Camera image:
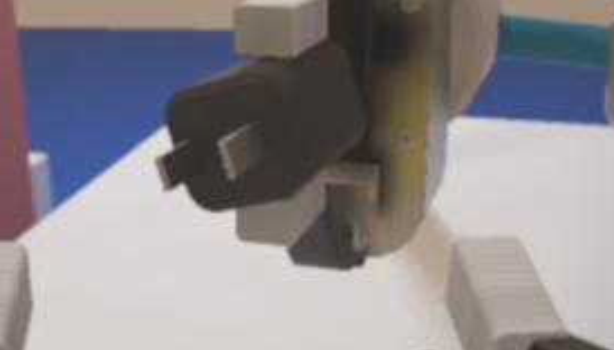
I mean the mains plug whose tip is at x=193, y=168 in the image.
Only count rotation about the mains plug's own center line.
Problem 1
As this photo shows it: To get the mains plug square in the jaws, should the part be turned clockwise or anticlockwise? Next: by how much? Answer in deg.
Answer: 18° clockwise
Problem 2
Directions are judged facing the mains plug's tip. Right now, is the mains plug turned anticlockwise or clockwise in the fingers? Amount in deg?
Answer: 18° anticlockwise
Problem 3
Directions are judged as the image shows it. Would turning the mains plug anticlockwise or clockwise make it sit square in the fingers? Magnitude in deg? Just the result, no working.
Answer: 18° clockwise
